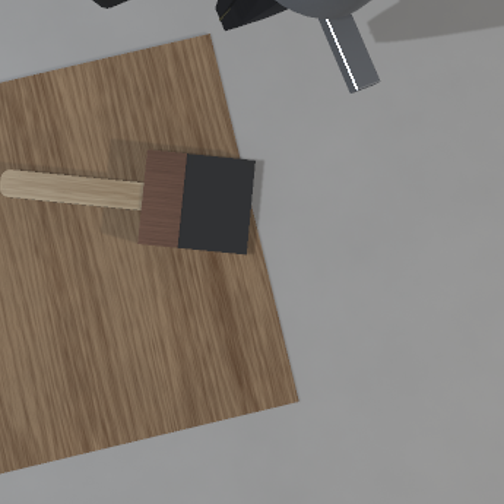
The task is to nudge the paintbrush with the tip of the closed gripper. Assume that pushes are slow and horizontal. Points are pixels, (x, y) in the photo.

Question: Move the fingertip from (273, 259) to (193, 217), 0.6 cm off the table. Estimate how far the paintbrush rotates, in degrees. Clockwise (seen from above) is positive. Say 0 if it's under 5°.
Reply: 0
